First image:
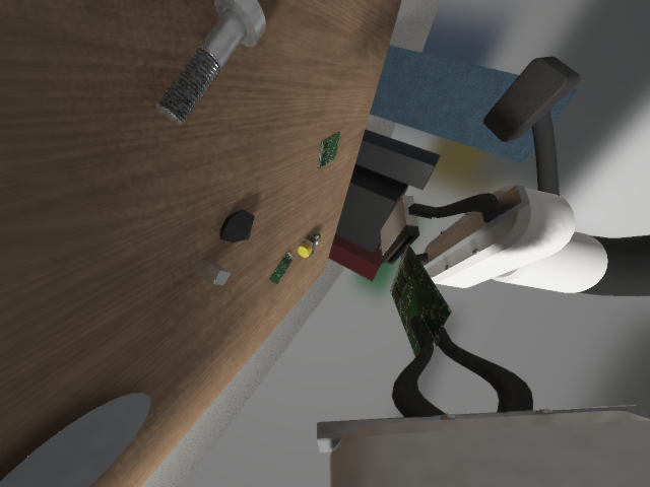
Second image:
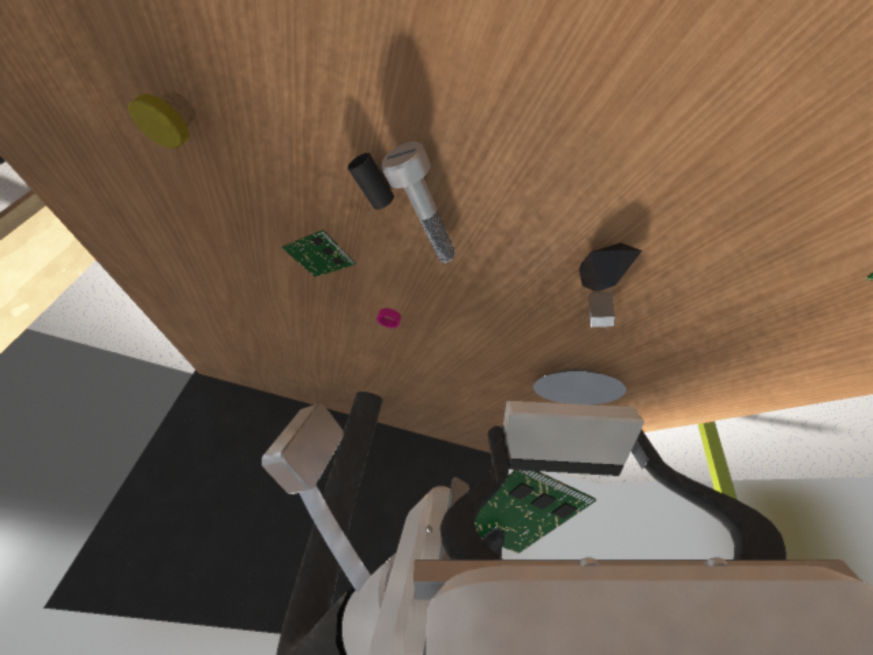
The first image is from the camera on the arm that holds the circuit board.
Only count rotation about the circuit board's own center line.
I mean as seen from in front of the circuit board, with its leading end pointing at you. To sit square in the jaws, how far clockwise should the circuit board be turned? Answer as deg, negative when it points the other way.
9
